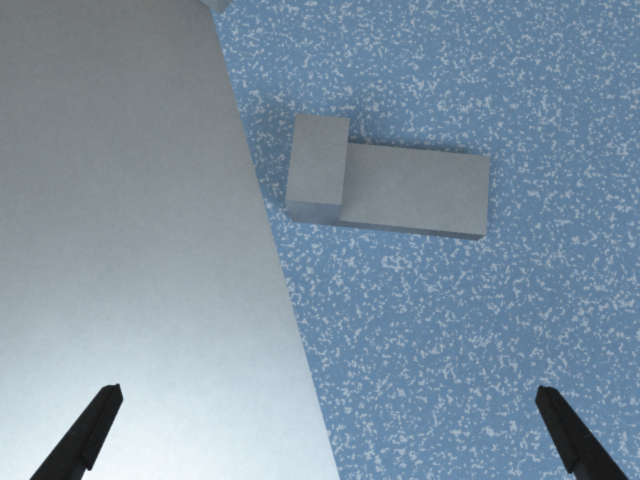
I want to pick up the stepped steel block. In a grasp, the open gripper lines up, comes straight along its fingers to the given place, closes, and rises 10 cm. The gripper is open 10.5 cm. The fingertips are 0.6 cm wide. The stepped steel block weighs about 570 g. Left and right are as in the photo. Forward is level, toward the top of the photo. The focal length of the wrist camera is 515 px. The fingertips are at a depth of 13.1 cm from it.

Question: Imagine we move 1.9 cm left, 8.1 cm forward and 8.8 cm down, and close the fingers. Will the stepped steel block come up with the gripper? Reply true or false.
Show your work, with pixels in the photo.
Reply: Open fingertips: (169, 185) and (402, 185)
Their height above the table: 2.5 cm
Way in: clear.
The fingers overlap it by 2.1 cm from their tips.
Width at the pads: 2.4 cm
Once gripped, the pads press on it head-on.
Weight: about 570 g
Center of mass: (366, 182)
The pads can hold that.
Answer: true

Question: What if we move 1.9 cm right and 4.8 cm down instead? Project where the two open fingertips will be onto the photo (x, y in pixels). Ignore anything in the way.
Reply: (229, 377) and (535, 378)

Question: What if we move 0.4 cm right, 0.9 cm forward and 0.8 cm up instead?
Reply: (129, 354) and (565, 356)

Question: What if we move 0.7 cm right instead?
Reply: (149, 391) and (564, 393)

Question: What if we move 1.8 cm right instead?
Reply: (190, 391) and (606, 393)

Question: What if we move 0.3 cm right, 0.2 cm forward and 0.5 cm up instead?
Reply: (127, 386) and (557, 388)

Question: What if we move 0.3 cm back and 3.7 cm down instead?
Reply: (165, 390) and (491, 391)
